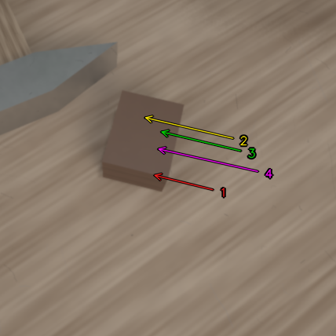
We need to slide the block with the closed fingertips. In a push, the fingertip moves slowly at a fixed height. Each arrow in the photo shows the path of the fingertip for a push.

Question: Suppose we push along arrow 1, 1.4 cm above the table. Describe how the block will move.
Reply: It slides, and turns clockwise by about 20° (seen from above).
